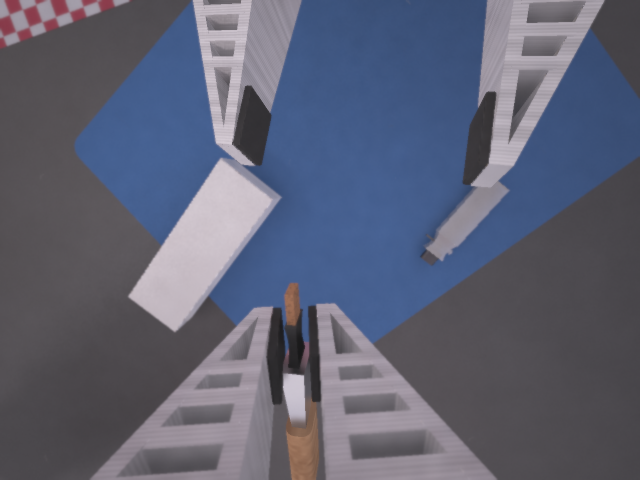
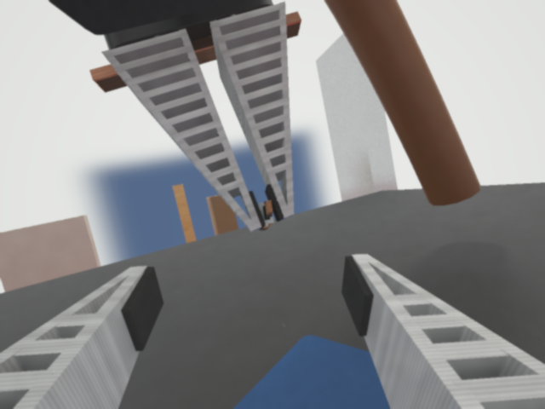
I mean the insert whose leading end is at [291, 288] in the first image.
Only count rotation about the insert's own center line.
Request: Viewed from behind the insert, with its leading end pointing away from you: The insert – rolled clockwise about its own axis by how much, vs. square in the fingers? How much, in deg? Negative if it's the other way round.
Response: -12
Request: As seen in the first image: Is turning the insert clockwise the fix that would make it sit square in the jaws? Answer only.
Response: no
